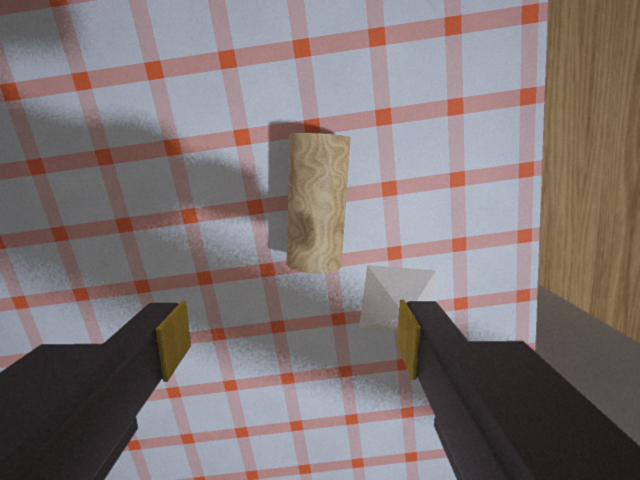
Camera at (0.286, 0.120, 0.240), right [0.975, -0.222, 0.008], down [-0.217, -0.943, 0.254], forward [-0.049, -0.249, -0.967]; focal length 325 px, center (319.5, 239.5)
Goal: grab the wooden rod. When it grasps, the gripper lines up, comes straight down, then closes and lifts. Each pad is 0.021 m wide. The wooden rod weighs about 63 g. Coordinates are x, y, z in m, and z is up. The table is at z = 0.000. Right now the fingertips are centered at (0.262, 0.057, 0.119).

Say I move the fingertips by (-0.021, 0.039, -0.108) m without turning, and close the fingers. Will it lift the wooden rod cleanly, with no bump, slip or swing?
No.

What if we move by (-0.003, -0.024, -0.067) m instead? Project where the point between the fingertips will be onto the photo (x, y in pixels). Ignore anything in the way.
(306, 304)

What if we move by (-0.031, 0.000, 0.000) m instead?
(221, 338)
